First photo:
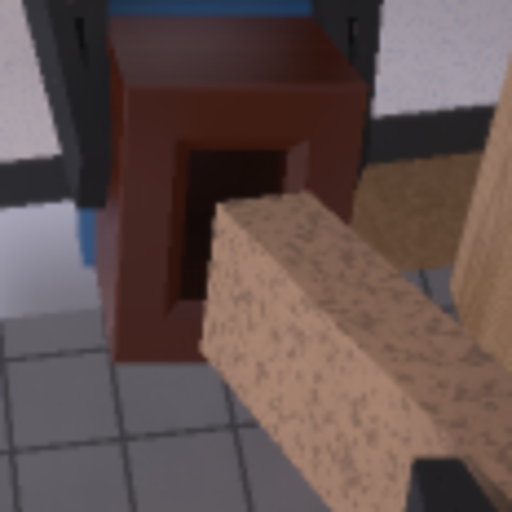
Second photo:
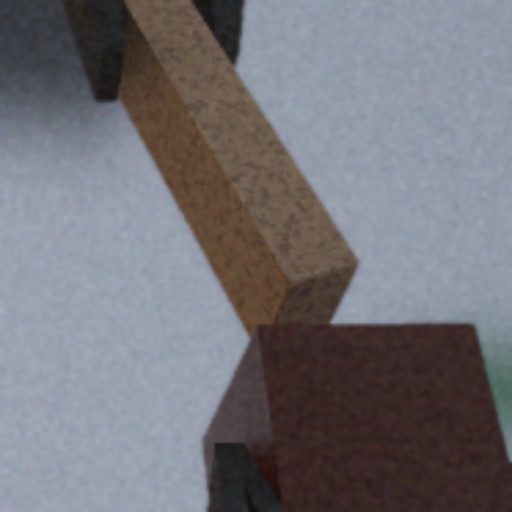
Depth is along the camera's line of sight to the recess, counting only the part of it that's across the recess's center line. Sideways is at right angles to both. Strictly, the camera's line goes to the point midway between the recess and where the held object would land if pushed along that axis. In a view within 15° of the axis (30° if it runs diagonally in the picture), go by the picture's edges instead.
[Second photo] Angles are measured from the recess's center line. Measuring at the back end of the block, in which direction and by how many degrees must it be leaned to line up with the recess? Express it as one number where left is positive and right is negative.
-18°
